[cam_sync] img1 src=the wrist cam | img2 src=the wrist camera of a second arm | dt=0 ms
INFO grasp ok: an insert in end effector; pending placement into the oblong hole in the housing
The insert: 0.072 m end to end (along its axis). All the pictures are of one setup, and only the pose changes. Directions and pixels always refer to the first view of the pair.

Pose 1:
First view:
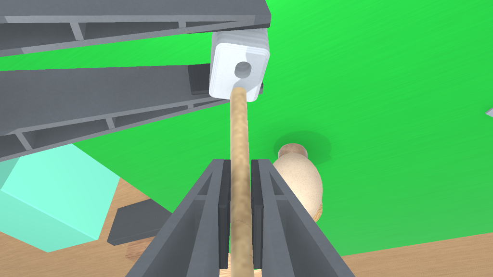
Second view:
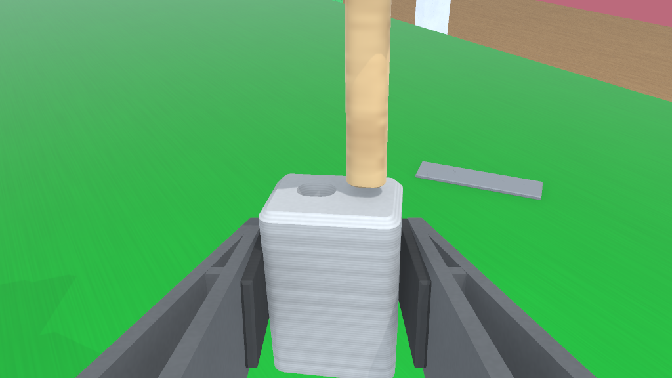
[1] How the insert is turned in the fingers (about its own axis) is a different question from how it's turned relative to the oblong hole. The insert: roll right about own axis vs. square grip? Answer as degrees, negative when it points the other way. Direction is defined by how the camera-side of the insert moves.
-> 14.5
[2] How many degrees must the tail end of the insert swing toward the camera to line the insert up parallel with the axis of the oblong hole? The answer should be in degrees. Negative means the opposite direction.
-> 0.3
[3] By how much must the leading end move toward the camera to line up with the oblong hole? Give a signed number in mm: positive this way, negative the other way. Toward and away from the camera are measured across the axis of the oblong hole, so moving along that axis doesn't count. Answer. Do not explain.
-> 9.1
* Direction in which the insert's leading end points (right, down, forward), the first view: [-0.03, -0.76, 0.65]
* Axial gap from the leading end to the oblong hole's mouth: 2.0 mm

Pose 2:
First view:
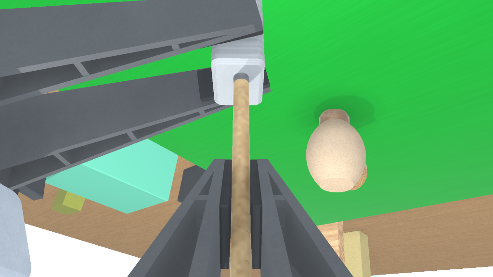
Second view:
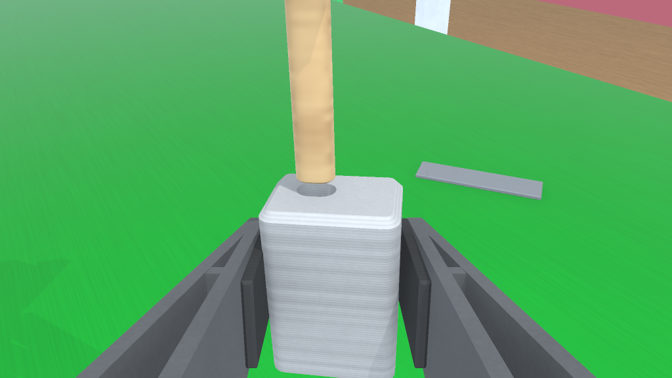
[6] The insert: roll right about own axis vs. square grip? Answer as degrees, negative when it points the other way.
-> 0.0
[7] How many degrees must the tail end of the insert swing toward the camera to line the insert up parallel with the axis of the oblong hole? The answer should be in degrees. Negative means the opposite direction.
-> 0.0
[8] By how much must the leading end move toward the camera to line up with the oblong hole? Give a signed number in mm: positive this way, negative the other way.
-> 0.0
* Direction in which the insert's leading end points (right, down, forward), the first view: [-0.01, -0.83, 0.55]
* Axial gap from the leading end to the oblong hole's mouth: 2.4 mm

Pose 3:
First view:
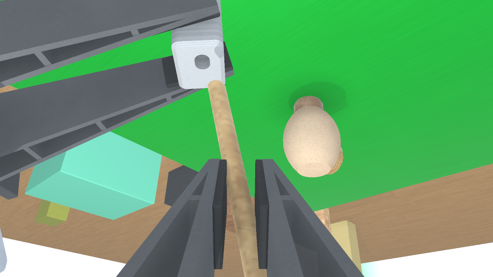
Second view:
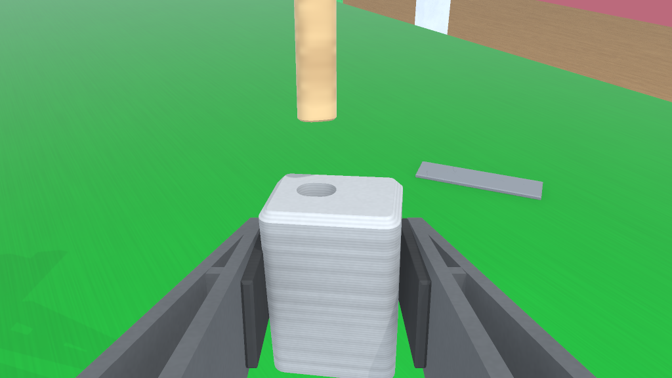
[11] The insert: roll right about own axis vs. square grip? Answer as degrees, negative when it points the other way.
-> -27.8
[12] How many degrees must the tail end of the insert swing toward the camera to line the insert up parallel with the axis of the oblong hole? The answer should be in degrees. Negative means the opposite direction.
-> -0.1
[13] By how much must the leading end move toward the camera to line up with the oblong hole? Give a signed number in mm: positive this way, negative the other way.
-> -0.4
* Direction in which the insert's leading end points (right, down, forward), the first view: [-0.20, -0.82, 0.53]
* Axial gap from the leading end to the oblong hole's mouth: 12.2 mm

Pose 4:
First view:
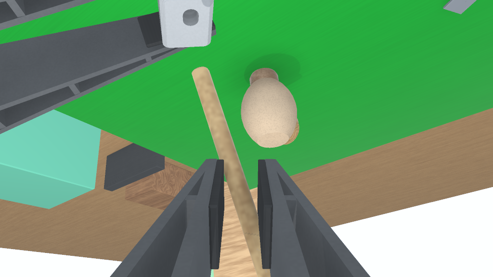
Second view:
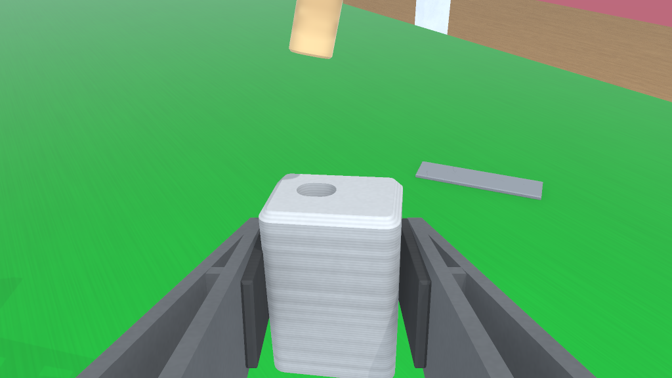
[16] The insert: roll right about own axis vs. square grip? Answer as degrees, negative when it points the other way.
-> -12.0
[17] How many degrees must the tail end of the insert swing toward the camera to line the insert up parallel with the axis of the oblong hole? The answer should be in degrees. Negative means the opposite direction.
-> 12.8
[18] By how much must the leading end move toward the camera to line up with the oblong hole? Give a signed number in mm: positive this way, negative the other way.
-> 0.0
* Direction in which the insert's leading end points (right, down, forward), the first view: [-0.32, -0.91, 0.26]
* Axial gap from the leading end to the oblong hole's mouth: 24.8 mm

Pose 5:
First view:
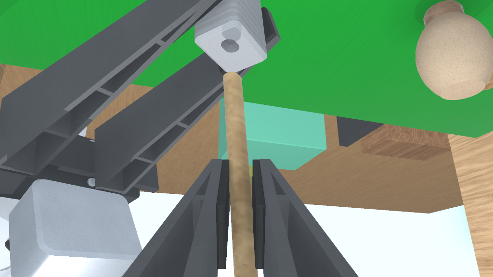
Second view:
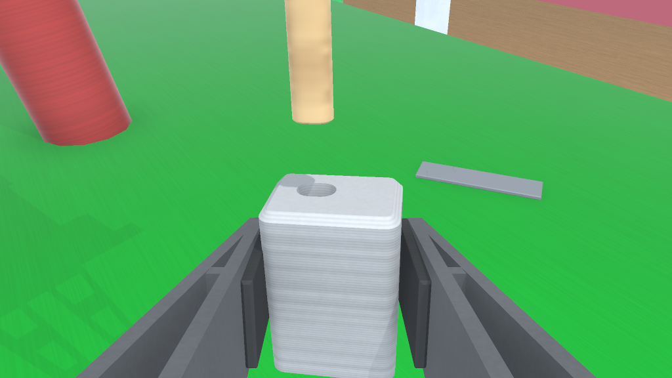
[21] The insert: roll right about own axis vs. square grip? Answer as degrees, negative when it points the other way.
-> -30.1
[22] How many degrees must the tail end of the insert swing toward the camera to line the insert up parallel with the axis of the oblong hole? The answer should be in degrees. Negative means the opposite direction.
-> 0.0
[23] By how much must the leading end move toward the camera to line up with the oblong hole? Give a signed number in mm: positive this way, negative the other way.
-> 0.0
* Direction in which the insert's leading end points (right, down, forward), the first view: [-0.07, -0.89, 0.44]
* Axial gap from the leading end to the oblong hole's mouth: 13.6 mm
